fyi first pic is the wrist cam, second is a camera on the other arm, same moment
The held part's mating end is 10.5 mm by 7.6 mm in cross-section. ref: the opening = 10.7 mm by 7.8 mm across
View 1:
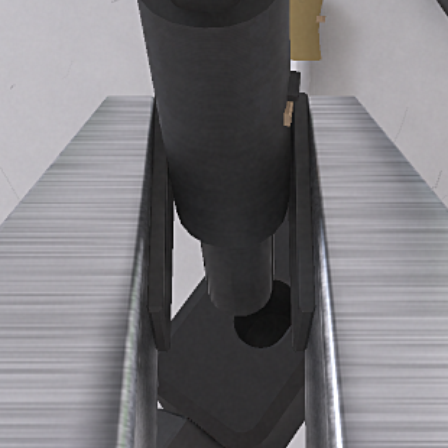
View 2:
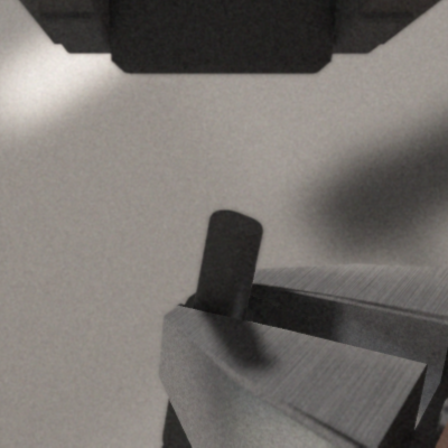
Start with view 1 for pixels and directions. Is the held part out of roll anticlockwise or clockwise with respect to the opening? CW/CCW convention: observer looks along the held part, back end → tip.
anticlockwise

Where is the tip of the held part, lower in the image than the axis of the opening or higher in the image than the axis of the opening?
lower

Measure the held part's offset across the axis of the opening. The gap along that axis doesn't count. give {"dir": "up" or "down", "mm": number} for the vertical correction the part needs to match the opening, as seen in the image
{"dir": "up", "mm": 3}

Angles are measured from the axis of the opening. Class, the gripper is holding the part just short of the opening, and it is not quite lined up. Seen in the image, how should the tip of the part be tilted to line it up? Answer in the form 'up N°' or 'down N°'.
up 10°

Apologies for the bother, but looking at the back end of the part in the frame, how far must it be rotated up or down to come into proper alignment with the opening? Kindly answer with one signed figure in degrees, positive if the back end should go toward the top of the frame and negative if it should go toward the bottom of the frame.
-10°

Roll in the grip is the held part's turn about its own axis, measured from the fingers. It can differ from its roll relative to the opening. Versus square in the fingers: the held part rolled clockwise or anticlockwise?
clockwise
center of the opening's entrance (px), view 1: (266, 312)
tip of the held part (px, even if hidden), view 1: (241, 277)
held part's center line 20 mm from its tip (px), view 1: (233, 191)
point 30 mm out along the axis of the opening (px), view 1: (261, 249)
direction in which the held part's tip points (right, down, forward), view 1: [0.05, 0.55, 0.83]
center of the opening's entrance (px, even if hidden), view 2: (217, 65)
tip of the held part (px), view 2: (236, 221)
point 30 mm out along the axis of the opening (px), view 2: (215, 224)
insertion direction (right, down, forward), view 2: [0.00, -0.97, -0.25]
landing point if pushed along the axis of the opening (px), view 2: (240, 65)
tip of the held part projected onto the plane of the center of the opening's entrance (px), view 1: (249, 334)
